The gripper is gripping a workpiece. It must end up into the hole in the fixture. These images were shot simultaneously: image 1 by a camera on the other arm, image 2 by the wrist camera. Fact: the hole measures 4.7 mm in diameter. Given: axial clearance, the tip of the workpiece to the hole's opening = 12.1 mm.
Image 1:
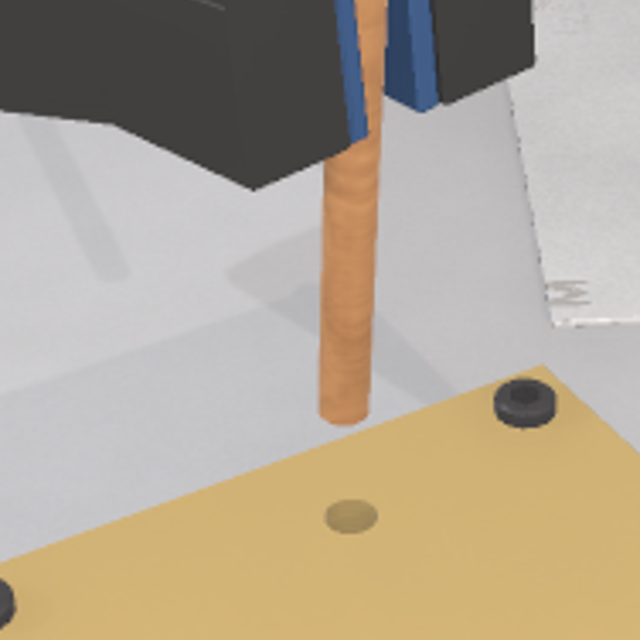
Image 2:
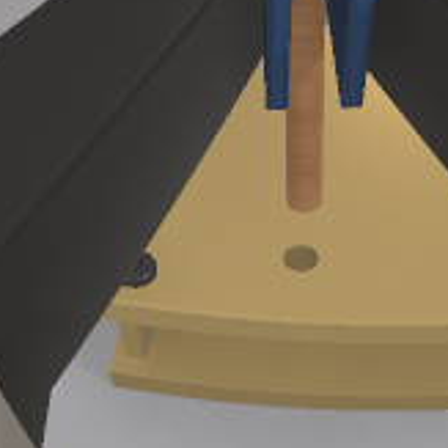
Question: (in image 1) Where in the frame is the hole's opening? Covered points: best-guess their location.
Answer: (351, 516)
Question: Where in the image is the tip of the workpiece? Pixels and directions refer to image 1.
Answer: (343, 408)
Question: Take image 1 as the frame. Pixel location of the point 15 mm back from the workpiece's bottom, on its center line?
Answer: (348, 269)
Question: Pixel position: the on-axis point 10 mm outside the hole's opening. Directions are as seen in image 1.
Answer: (346, 426)
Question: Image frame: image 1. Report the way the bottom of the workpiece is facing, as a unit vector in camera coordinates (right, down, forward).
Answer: [0.03, 0.76, 0.65]
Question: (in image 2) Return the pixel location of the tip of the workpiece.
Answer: (304, 201)
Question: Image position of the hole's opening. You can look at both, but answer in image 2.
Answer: (300, 258)
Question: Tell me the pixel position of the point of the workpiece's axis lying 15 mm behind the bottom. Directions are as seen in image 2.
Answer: (304, 106)
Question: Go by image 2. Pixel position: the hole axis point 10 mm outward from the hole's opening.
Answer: (301, 212)
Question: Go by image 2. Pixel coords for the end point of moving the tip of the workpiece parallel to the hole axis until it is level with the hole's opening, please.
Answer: (302, 257)
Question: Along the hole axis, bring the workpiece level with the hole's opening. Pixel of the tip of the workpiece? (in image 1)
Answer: (348, 518)
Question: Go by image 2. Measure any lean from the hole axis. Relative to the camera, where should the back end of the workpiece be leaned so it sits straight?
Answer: Toward the camera
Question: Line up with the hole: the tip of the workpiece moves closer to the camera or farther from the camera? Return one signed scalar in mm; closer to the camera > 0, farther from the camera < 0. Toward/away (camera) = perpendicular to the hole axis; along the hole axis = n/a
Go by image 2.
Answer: 0.1
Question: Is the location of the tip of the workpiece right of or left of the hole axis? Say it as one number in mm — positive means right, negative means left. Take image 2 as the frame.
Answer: 0.3
